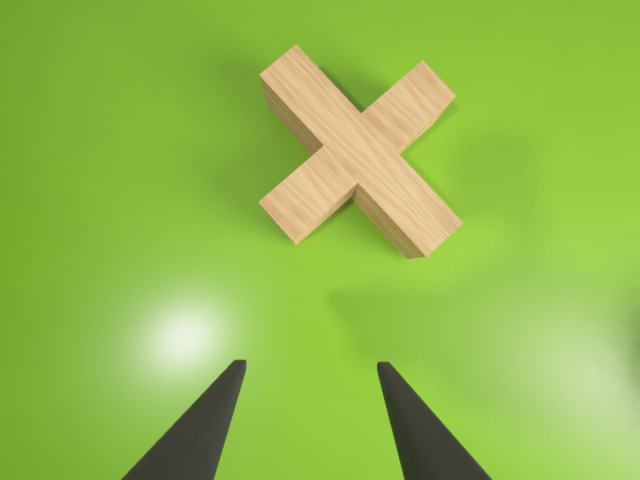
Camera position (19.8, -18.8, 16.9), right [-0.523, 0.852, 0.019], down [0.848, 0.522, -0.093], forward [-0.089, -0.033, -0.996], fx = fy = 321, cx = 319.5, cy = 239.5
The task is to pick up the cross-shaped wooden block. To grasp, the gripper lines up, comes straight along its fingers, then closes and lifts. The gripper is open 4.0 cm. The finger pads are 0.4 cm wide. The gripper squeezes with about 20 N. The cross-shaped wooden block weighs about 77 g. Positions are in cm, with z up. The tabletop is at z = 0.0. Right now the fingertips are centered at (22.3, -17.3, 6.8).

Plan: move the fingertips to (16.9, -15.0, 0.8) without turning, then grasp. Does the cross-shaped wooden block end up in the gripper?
No

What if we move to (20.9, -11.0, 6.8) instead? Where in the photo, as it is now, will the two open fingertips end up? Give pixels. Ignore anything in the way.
(447, 434) and (577, 436)

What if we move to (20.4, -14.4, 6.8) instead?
(358, 360) and (487, 362)

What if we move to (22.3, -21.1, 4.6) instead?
(173, 293) and (279, 295)
